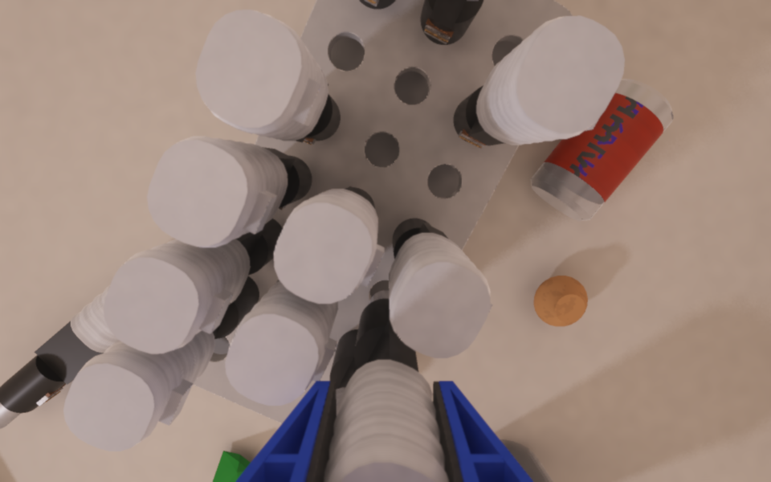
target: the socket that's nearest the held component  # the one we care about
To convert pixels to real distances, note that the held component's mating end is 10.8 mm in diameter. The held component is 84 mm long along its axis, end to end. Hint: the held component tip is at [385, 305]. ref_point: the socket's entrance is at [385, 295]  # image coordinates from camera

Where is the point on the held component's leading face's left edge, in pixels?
[369, 305]
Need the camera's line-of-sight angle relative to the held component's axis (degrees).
19 degrees
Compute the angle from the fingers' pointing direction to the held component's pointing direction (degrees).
0 degrees
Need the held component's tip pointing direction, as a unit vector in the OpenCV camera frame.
[0.01, -0.18, 0.98]
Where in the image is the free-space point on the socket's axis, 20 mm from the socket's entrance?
[385, 316]
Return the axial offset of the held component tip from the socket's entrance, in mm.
8.4 mm
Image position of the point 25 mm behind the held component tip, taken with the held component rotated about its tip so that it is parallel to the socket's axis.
[385, 336]
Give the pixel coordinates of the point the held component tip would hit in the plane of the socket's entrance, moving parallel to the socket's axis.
[385, 297]
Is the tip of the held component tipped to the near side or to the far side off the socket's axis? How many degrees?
0 degrees
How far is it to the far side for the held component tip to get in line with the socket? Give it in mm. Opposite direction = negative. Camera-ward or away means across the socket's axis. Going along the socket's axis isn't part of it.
-0.6
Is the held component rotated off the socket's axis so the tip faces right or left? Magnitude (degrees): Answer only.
0 degrees
